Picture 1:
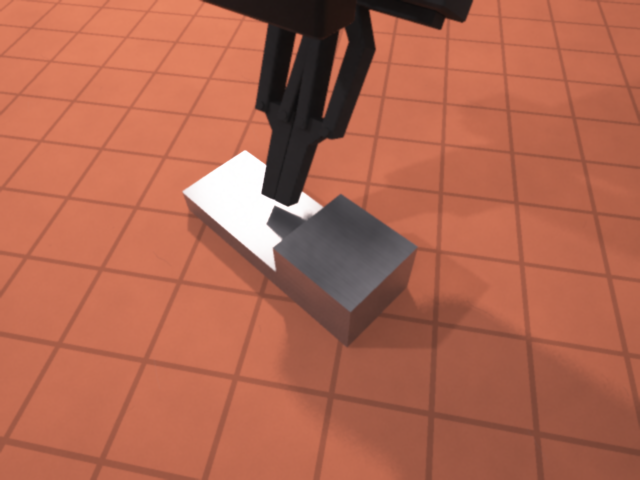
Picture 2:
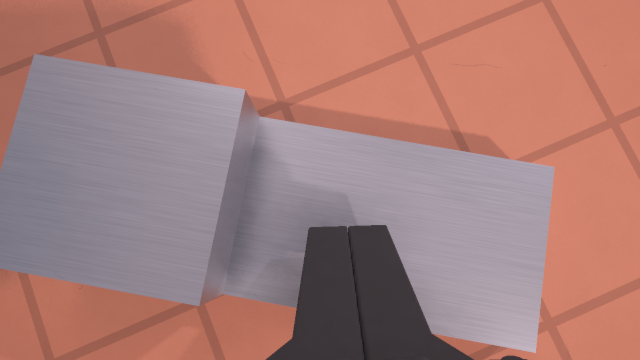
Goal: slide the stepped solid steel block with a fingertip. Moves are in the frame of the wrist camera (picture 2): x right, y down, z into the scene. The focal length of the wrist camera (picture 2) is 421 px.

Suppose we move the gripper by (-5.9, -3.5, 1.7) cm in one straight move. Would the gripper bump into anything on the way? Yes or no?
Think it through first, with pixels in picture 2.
Path of the gripper's tip: (347, 247) to (142, 118)
Height above the table: 2.5 cm to 1.4 cm
After 2.2 cm, a finger hits the stepped solid steel block at (237, 183).
Answer: Yes
